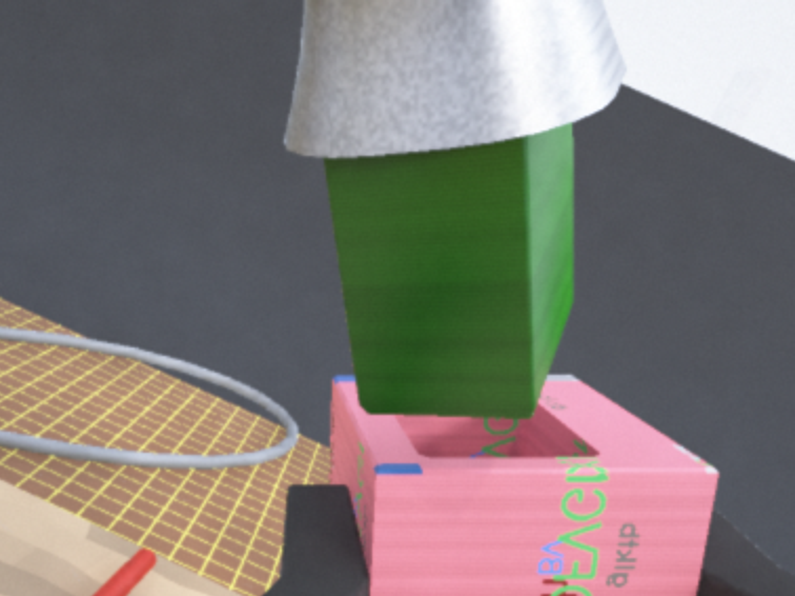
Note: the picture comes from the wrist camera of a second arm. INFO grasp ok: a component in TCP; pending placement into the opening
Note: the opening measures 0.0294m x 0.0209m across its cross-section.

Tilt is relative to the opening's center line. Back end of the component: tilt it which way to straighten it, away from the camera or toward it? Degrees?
Away from the camera, 15°

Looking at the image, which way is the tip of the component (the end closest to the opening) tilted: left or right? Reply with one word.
right

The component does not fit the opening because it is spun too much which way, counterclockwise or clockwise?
clockwise

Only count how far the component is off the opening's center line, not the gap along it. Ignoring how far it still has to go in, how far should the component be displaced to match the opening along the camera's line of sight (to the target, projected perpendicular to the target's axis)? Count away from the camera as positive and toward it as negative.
+14 mm

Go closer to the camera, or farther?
Farther.

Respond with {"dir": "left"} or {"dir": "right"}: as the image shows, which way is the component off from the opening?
{"dir": "left"}
